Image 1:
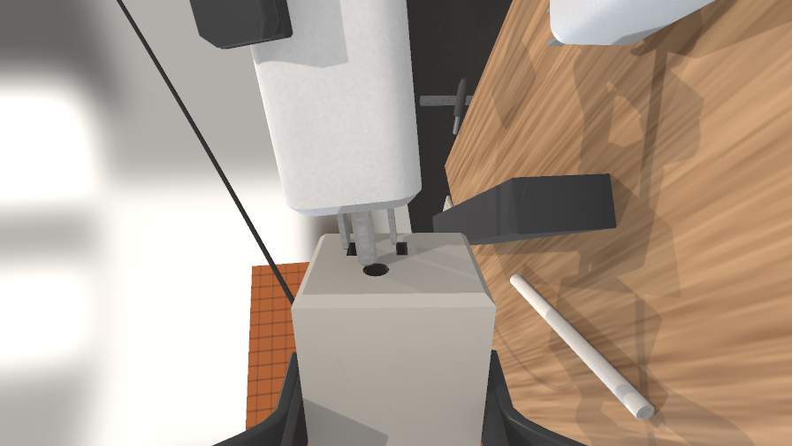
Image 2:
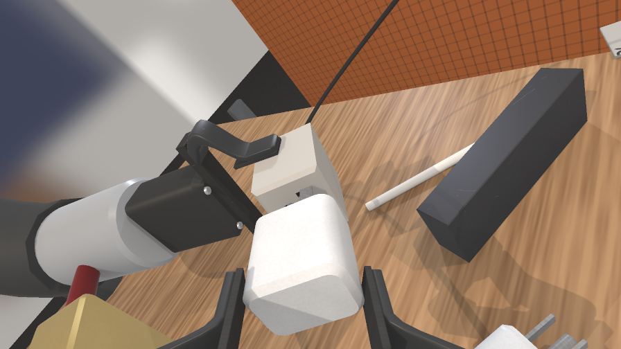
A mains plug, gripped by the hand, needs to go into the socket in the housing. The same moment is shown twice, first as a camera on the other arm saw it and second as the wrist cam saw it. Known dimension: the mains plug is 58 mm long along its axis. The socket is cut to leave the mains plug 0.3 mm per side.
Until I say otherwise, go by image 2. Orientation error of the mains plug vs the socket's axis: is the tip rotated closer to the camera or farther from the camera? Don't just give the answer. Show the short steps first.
Tip at (302, 201)
50 mm back along its center line: (304, 287)
If it were straight, that would be at (309, 295)
The difference has a component of 7.4 px closer to the camera
At about 1.55 px/mm, that's 7.4 / 1.55 = 4.8 mm
Its tail end leans asin(4.8 / 50) = 6° that way, so its tip points farther from the camera
Final answer: farther

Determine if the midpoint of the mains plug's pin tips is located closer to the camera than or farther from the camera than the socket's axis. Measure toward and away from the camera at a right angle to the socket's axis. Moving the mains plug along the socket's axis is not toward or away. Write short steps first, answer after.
Image 2: tip at (302, 201), socket at (300, 204)
Image 1: tip at (369, 251), socket at (376, 257)
Let g be the gap along the axis, d the offset away from image 2's camera, and s the offset to the right in image 2
s ≈ 1.2 mm
In image 2 it looks -1.3 mm out along the axis: 0.68 g + 0.73 d = -1.3
In image 1 it looks 1.8 mm out along the axis: 0.88 g - 0.2 d + 0.42 s = 1.8
Solving: g = 0.9 mm, d = -2.6 mm
Final answer: closer

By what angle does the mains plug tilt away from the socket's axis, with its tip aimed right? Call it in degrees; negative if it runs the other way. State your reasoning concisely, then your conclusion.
Tip at (302, 201)
50 mm back along its center line: (304, 287)
If it were straight, that would be at (309, 295)
The difference has a component of 4.8 px left
At about 2.79 px/mm, that's 4.8 / 2.79 = 1.7 mm
Its tail end leans asin(1.7 / 50) = 2° that way, so its tip points right
Final answer: 2
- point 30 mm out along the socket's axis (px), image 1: (373, 136)
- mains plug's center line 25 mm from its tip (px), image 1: (355, 153)
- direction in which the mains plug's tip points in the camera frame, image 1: [0.11, 0.92, 0.38]
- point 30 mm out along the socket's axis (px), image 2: (303, 253)
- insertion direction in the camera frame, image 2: [-0.07, -0.61, 0.79]
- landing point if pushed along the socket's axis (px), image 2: (302, 200)
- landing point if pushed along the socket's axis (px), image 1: (369, 254)
